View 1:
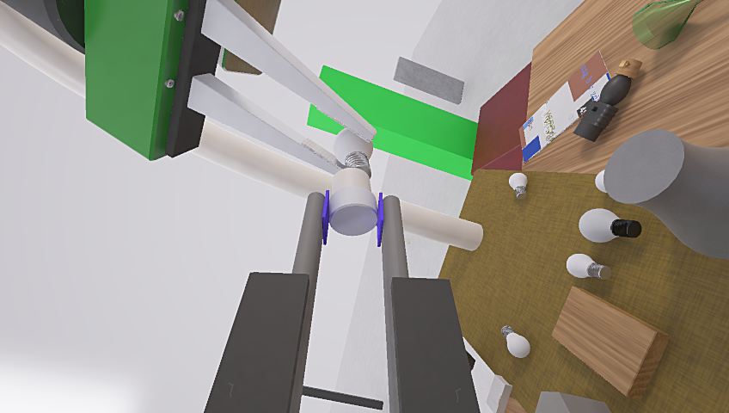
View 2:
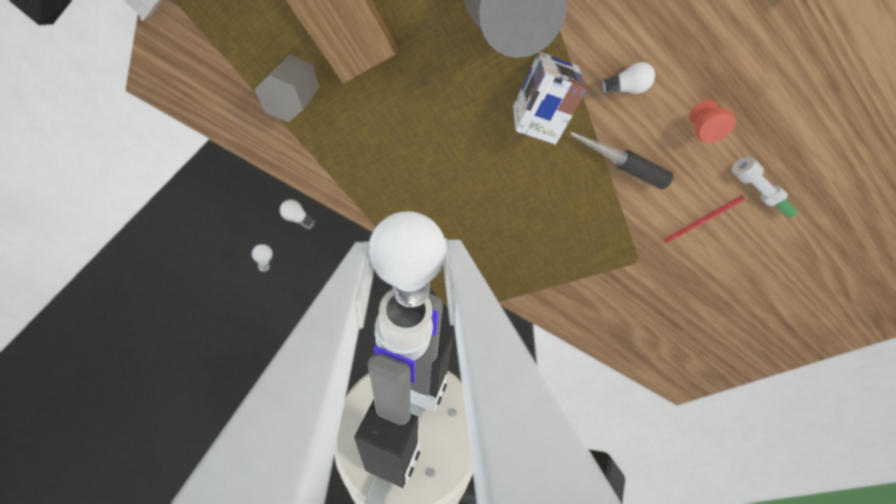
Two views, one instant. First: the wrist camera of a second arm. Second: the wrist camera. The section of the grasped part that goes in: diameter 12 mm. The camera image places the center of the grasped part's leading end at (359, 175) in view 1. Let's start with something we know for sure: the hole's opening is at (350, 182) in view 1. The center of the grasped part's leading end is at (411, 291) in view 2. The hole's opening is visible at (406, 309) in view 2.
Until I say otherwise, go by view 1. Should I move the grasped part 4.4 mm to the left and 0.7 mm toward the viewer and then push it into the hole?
No. Swing the grasped part's back end 4° to the right and 5° toward the viewer, pivoting on its leading end. Then make that move, and slide it straight in.
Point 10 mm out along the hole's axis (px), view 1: (349, 168)
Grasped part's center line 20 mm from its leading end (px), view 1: (354, 152)
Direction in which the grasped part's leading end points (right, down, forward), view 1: [0.15, 0.67, -0.73]
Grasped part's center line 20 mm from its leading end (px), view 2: (408, 260)
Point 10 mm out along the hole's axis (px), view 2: (407, 295)
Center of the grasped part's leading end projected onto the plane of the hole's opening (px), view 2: (411, 298)
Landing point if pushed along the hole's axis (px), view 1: (360, 182)

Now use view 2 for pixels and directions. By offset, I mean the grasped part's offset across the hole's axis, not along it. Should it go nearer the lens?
Yes

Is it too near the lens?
No
